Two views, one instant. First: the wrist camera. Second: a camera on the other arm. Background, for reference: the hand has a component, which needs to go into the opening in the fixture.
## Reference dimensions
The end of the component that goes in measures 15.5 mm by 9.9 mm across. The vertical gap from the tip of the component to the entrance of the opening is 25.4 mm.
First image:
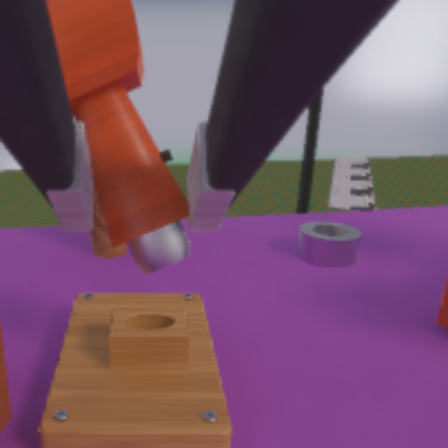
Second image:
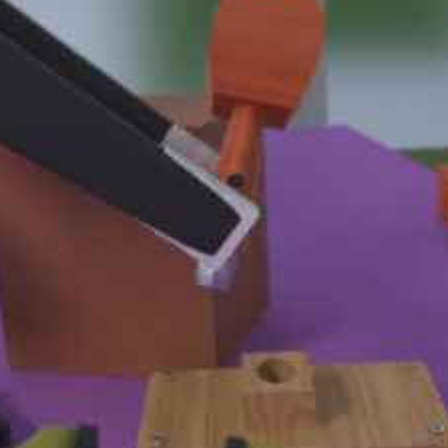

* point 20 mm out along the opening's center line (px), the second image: (274, 299)
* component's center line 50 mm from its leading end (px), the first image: (92, 86)
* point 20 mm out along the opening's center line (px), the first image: (149, 261)
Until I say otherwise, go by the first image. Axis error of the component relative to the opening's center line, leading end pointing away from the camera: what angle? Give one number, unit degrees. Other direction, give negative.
-15
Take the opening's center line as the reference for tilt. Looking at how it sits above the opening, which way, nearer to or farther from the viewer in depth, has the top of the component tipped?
Away from the viewer
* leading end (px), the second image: (211, 288)
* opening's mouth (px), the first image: (149, 320)
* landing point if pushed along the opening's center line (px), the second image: (216, 379)
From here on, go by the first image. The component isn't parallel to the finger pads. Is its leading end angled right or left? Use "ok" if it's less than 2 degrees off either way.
right
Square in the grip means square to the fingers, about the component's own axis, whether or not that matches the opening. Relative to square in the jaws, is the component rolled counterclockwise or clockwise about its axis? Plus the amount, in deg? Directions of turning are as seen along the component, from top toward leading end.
clockwise, 3 degrees
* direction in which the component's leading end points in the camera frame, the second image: [-0.21, 0.98, 0.05]
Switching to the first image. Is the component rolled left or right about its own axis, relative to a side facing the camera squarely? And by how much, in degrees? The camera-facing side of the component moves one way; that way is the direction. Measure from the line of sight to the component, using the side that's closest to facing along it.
left, 3 degrees
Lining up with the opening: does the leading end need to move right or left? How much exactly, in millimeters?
left, 5 mm
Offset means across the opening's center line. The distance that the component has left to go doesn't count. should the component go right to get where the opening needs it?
no
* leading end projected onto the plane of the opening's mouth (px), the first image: (165, 347)
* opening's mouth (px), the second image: (276, 369)
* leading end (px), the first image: (167, 264)
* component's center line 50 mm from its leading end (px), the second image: (252, 100)
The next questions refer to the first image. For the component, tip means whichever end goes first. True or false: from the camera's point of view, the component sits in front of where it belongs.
True
